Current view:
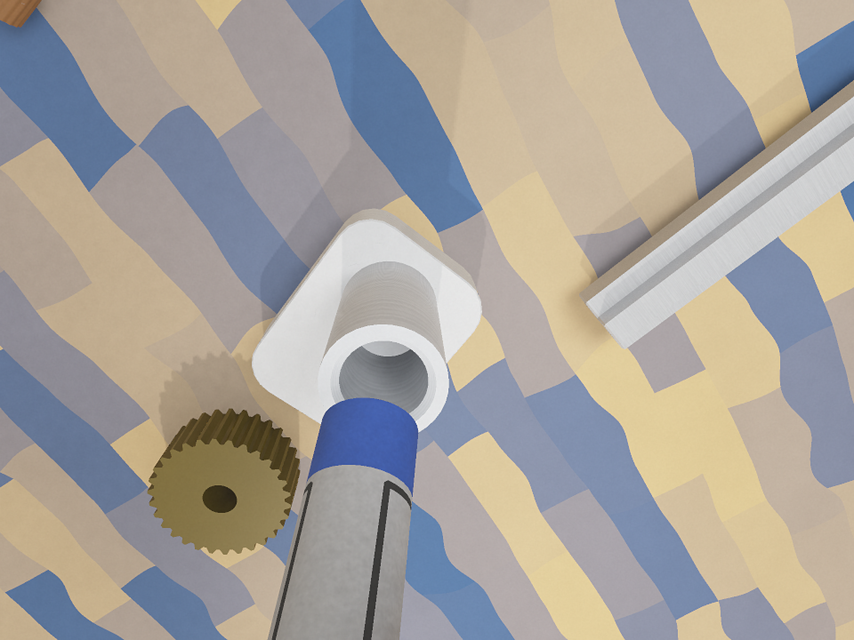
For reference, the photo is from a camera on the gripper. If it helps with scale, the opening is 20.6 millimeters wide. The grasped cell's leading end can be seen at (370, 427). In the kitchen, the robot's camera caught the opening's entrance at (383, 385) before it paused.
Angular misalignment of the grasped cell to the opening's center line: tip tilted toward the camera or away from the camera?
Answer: toward
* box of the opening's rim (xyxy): [338, 343, 428, 424]
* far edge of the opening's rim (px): (380, 424)
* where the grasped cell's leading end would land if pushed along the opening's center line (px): (375, 373)

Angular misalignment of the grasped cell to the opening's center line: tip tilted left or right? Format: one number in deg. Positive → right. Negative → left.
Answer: 3.5

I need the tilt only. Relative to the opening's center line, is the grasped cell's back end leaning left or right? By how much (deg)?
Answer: left, 3.5°

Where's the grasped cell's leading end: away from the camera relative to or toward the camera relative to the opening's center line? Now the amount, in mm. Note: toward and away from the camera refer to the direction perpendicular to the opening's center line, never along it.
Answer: toward, 2.8 mm

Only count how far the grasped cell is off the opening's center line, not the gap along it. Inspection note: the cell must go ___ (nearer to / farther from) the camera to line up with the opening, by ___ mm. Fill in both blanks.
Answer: Farther from, 2.8 mm

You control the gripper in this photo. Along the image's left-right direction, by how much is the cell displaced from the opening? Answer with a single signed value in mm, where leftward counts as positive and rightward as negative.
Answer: +2.0 mm

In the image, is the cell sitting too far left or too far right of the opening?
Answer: Left
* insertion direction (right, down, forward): [-0.04, -0.36, 0.93]
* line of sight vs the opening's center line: 27.5°
